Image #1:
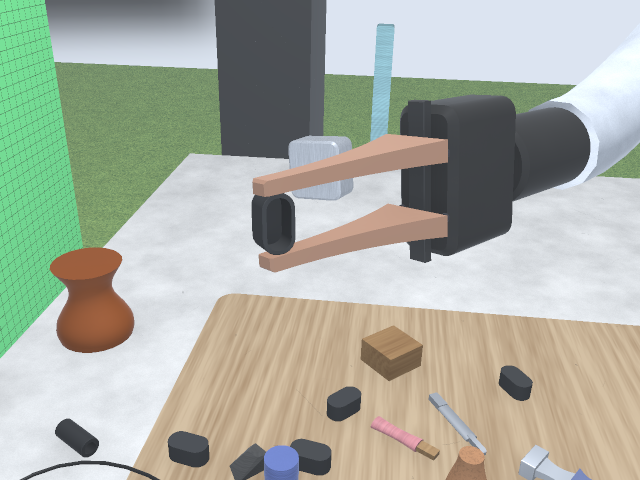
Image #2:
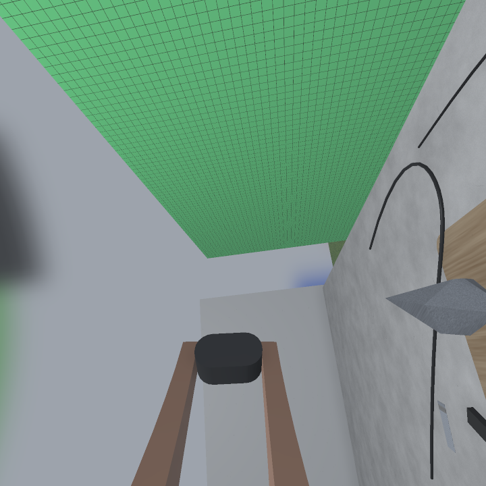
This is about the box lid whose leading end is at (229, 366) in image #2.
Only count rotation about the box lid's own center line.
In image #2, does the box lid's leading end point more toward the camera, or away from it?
Away
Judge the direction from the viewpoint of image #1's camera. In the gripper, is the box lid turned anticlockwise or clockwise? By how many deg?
Clockwise, 3°
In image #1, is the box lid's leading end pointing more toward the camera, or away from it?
Toward
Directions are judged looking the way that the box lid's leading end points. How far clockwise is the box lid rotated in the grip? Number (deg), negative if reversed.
-3
